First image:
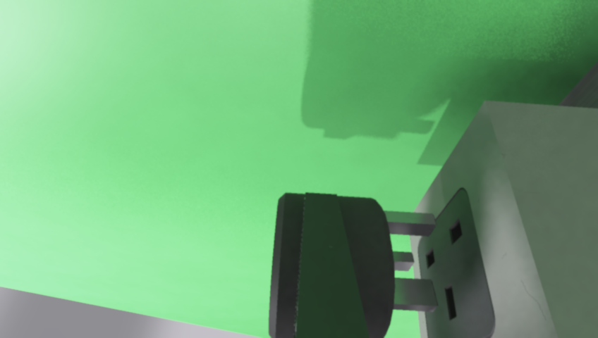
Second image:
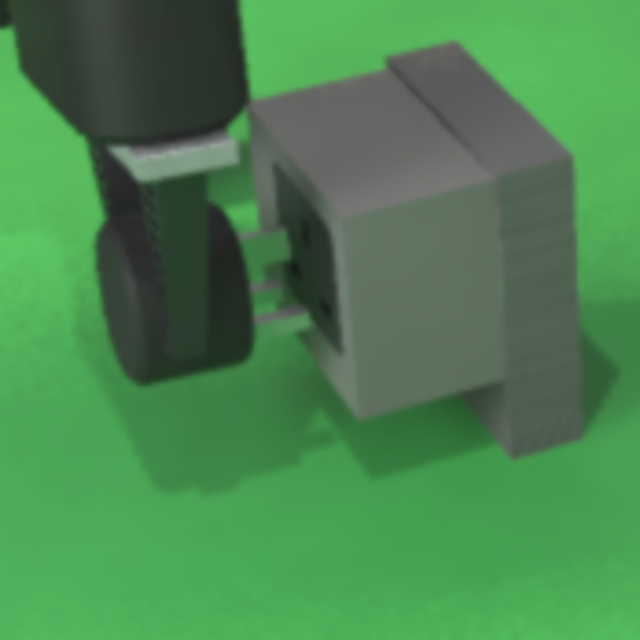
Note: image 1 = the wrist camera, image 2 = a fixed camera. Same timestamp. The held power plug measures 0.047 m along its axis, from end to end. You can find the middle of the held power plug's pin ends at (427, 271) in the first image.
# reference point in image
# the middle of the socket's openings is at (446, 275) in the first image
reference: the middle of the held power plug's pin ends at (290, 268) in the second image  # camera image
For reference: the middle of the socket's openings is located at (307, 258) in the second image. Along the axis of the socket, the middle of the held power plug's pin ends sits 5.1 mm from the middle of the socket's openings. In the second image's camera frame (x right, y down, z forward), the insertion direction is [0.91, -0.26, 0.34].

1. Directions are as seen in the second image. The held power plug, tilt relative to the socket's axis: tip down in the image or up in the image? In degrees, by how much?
down, 3°
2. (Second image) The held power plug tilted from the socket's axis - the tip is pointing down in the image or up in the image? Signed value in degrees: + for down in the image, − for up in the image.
3
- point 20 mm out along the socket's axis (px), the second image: (235, 277)
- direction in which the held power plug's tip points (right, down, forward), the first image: [1.00, 0.06, 0.02]
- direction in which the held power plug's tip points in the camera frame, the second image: [0.92, -0.21, 0.34]
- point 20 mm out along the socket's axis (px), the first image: (379, 270)
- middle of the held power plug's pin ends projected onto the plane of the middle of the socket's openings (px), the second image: (309, 263)
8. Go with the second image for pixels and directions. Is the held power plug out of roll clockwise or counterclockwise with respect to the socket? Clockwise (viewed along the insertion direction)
counterclockwise
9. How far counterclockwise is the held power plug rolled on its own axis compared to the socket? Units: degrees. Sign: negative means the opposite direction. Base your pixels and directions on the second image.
10
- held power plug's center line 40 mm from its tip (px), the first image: (297, 264)
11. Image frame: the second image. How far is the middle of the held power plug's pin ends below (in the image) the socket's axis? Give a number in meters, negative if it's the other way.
0.0015
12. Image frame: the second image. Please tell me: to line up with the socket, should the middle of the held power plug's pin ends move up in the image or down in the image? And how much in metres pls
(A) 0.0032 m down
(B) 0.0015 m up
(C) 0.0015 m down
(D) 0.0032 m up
B
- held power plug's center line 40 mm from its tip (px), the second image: (141, 300)
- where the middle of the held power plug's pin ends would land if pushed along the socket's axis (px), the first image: (444, 273)
